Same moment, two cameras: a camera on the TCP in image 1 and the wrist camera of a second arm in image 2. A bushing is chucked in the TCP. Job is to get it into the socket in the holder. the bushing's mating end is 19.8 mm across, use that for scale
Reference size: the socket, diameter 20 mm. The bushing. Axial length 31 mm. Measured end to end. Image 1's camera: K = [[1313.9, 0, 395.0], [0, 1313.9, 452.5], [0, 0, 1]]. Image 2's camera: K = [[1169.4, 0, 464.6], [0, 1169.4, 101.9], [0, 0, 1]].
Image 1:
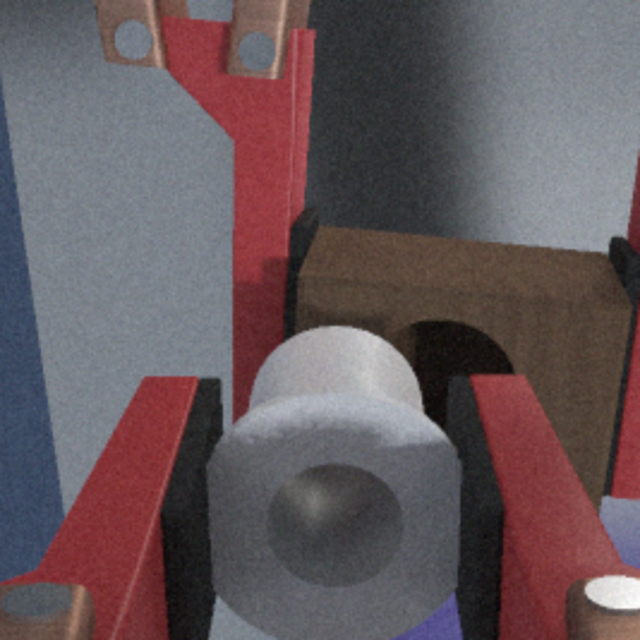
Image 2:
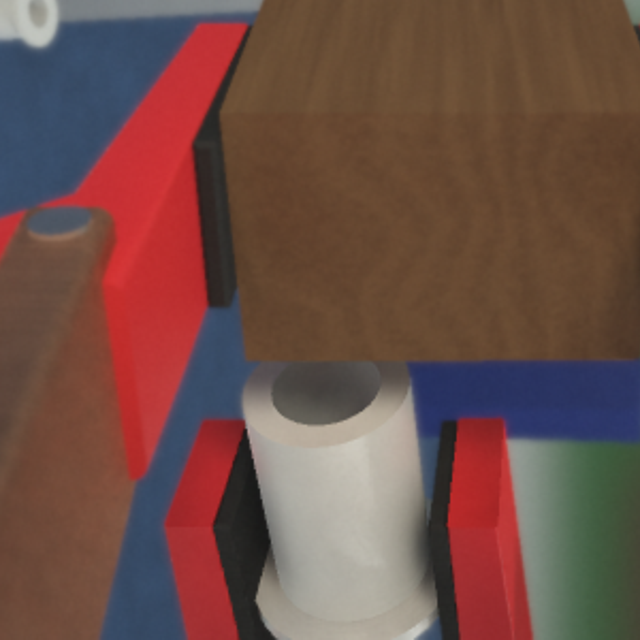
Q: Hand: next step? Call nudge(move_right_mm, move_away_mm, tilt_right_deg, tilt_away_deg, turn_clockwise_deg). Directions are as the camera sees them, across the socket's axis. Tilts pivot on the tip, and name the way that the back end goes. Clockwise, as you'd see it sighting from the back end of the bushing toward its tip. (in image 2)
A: nudge(12.1, 0.8, -4, -1, 0)
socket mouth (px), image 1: (438, 396)
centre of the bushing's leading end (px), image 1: (336, 408)
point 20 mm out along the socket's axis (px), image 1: (438, 455)
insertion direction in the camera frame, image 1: [0.03, -0.37, 0.93]
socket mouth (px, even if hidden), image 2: (427, 287)
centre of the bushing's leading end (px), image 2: (326, 386)
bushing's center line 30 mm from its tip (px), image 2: (355, 563)
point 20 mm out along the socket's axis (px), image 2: (429, 421)
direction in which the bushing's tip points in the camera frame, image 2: [-0.07, -0.88, -0.47]
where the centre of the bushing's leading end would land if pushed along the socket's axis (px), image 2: (320, 297)
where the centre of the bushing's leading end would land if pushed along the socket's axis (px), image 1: (344, 373)
